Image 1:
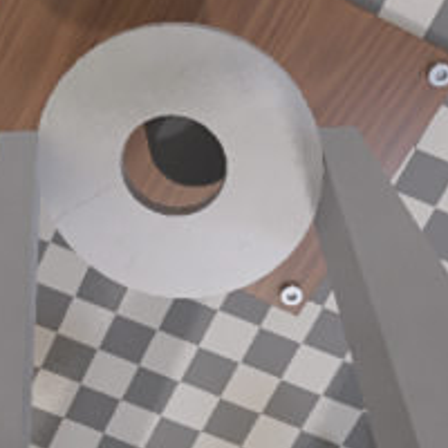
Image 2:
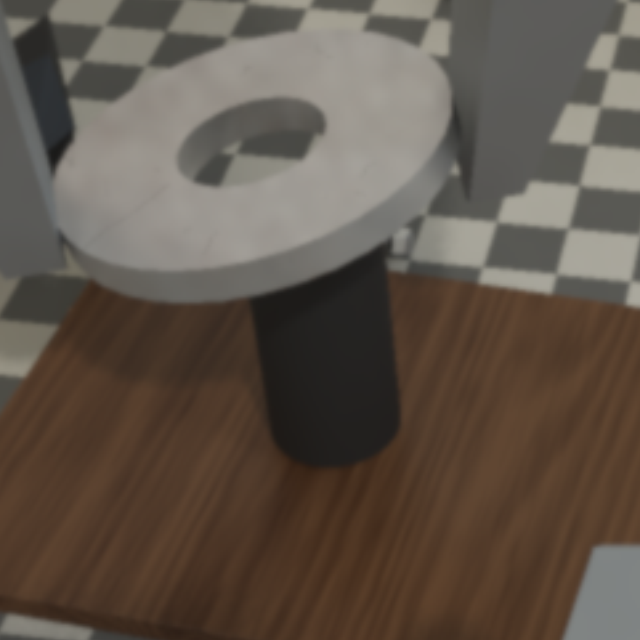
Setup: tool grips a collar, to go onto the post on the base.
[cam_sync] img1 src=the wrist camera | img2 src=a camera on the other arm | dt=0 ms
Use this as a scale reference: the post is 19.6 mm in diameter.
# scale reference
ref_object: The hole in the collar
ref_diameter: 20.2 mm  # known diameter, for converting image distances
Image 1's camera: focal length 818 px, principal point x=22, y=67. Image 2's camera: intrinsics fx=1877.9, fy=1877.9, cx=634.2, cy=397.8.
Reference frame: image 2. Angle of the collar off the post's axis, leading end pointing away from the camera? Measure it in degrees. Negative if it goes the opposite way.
-4

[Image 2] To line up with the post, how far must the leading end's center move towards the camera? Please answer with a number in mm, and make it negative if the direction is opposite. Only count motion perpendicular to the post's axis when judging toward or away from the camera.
-0.3

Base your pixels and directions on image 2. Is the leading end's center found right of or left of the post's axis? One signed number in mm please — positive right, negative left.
-5.2

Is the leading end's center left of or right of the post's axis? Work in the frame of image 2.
Left
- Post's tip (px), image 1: x=197, y=145
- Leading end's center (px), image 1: x=175, y=157
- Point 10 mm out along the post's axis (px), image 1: x=204, y=164
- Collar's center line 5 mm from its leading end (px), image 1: x=173, y=165
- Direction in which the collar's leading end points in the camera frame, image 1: [0.25, -0.19, 0.95]
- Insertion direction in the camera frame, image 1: [0.07, -0.26, 0.96]
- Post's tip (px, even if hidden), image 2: x=308, y=209
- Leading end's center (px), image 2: x=263, y=174
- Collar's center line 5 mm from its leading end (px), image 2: x=252, y=143
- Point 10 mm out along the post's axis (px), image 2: x=300, y=149
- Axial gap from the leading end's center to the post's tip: 6.9 mm
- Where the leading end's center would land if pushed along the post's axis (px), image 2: x=269, y=215
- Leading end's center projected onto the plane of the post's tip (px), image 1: x=171, y=145
